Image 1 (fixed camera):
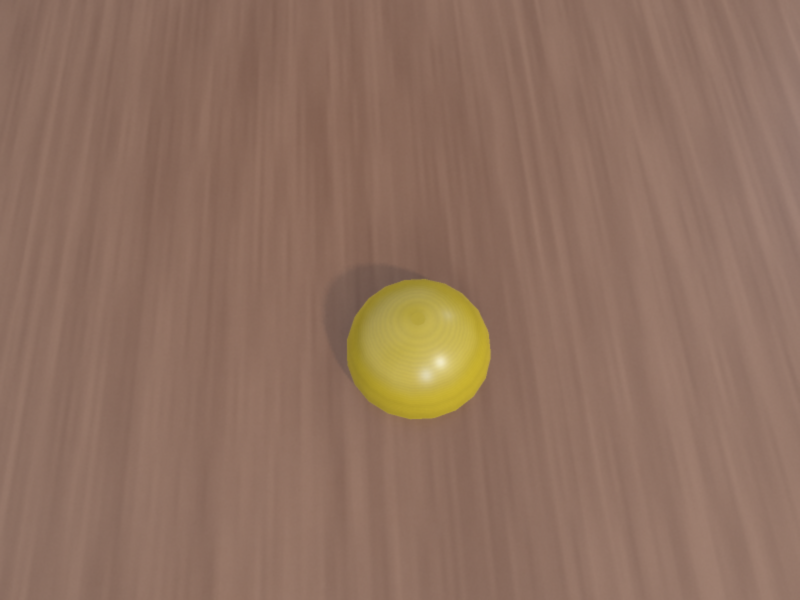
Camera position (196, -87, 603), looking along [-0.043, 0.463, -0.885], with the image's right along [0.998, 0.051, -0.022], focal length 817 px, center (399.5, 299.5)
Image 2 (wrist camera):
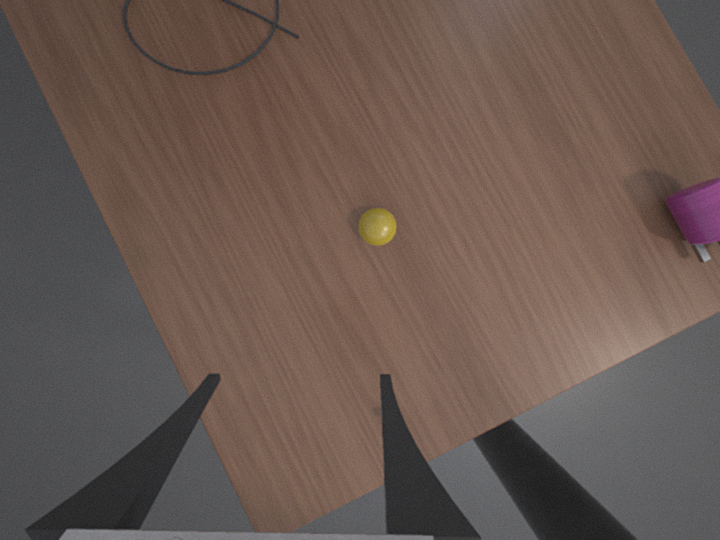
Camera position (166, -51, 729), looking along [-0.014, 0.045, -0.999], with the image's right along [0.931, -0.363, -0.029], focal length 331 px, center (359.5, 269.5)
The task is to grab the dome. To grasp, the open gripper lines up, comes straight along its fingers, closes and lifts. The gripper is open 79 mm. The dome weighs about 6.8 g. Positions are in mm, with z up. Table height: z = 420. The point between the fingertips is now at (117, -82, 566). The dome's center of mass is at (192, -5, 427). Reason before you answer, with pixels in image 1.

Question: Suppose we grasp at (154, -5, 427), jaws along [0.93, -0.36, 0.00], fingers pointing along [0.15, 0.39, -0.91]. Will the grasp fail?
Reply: Open fingertips: (121, 275) and (411, 393)
Their height above the table: 7 mm
Way in: a finger hits the dome at (411, 387).
Answer: Yes.
